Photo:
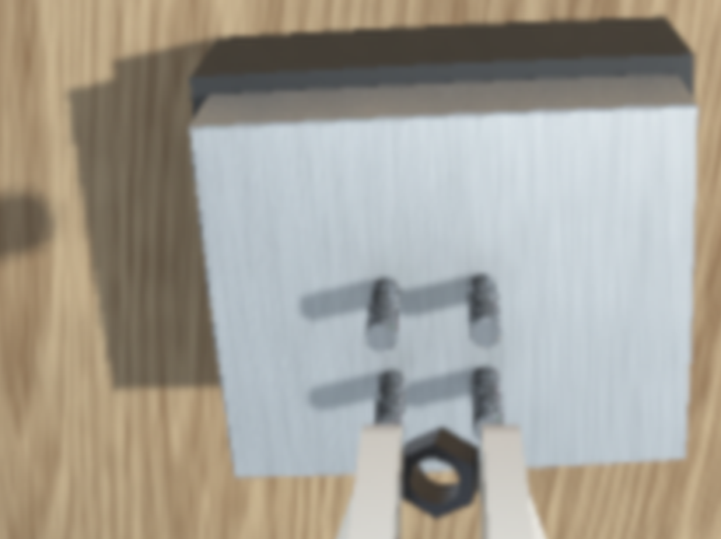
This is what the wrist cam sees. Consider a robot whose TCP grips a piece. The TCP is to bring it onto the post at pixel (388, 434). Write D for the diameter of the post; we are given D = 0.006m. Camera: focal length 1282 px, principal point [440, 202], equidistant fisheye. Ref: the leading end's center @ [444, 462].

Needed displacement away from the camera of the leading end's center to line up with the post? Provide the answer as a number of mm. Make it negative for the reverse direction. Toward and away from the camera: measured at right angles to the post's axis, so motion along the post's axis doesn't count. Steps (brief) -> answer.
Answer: Leading end at [444, 462], post at [388, 434]
Gap along the axis ≈ 65.3 mm
Pushed straight on, it lands at [443, 261]
Its miss has a component of 175.9 px nearer to the camera
Scale that way ≈ 4.95 px/mm
Offset = 175.9 / 4.95 = 35.5 mm
=> 35.5
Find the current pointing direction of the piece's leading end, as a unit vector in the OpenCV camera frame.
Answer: [0.23, -0.30, 0.93]
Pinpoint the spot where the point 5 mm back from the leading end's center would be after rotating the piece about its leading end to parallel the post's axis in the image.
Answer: [444, 483]
